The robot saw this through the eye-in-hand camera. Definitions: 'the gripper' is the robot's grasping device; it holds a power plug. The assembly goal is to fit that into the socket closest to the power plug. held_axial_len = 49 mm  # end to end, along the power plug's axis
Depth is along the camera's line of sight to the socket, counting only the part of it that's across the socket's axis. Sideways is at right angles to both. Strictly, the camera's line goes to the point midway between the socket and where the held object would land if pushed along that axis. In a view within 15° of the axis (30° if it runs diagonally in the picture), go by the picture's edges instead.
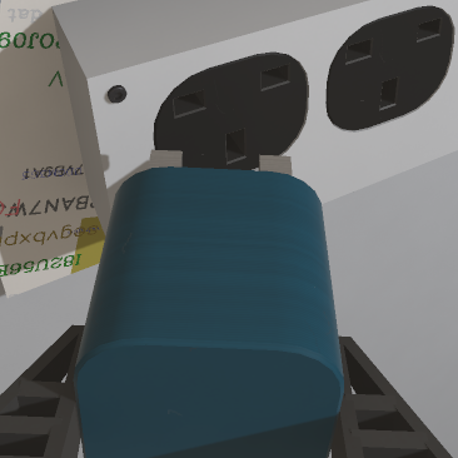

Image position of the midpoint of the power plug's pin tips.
(219, 192)
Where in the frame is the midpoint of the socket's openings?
(235, 122)
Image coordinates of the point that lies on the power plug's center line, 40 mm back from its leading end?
(209, 374)
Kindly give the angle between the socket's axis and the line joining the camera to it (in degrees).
45 degrees
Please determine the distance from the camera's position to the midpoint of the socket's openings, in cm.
16.0 cm
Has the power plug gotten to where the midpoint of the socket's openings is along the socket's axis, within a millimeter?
No
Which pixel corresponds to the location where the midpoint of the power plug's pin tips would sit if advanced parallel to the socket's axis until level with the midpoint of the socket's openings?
(187, 142)
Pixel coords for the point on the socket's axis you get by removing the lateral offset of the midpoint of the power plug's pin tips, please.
(270, 169)
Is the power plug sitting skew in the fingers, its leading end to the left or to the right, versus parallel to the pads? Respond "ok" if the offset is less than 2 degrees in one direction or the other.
ok
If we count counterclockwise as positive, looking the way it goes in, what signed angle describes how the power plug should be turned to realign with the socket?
5°
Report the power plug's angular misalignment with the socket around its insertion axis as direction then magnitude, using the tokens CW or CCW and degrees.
CW 5
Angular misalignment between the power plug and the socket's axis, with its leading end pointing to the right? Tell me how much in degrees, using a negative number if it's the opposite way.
24
